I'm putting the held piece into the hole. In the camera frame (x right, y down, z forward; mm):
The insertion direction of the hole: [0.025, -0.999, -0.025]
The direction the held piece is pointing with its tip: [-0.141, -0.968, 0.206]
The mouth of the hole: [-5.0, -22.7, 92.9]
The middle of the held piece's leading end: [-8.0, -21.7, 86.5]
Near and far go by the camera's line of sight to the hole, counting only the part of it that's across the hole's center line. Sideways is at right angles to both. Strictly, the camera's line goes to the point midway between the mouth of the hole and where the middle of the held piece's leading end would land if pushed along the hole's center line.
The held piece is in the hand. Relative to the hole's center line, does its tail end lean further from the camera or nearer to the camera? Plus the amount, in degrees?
Nearer, 14°
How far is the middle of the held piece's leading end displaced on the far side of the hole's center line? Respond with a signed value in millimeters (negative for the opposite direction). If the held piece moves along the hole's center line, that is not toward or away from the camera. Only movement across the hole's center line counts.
-6
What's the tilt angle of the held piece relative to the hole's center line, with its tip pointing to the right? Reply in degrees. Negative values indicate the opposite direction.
-8
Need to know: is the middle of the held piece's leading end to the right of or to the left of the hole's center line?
Left
